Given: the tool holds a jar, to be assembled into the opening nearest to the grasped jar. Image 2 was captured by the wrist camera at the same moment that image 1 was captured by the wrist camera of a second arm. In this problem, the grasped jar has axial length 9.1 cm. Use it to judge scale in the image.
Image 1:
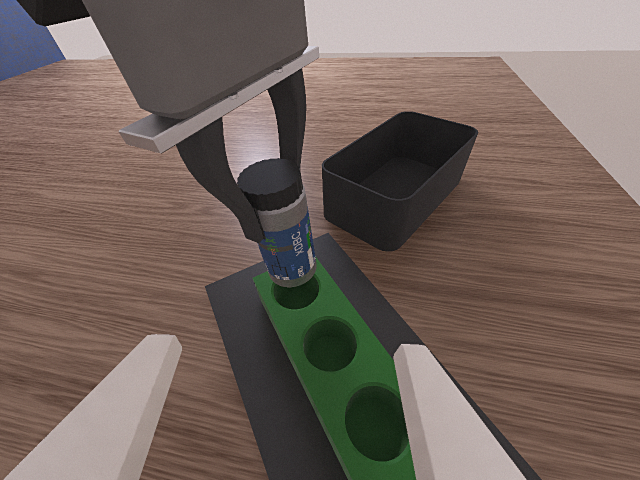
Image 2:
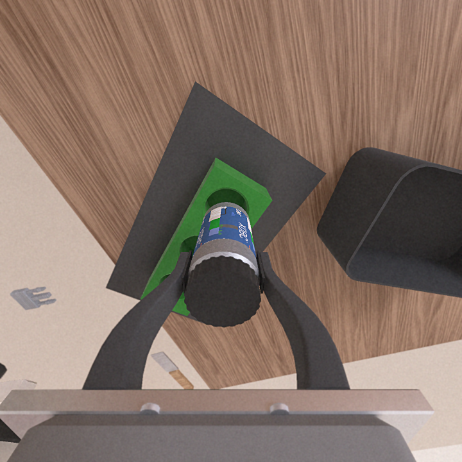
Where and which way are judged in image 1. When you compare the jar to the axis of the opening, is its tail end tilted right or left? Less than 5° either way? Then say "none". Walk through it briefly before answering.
Leading end at (292, 268)
50 mm back along its center line: (281, 225)
If it were straight, that would be at (285, 224)
The difference has a component of 3.4 px left
At about 1.42 px/mm, that's 3.4 / 1.42 = 2.4 mm
Its tail end leans asin(2.4 / 50) = 3° that way, so its leading end points right
Answer: none
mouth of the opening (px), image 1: (296, 287)
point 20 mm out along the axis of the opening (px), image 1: (293, 274)
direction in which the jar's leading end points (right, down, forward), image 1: [0.10, 0.68, 0.72]
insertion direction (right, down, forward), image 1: [0.05, 0.69, 0.72]
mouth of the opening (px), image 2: (225, 210)
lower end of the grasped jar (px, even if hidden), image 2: (226, 223)
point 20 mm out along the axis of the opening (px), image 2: (226, 219)
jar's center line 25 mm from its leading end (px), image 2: (225, 237)
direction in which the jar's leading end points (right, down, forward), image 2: [0.00, -0.46, 0.89]
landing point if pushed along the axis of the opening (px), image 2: (226, 210)
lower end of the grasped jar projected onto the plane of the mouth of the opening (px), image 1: (296, 287)

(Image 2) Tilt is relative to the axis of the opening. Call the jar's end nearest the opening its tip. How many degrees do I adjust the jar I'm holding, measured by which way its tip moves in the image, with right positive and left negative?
-2°
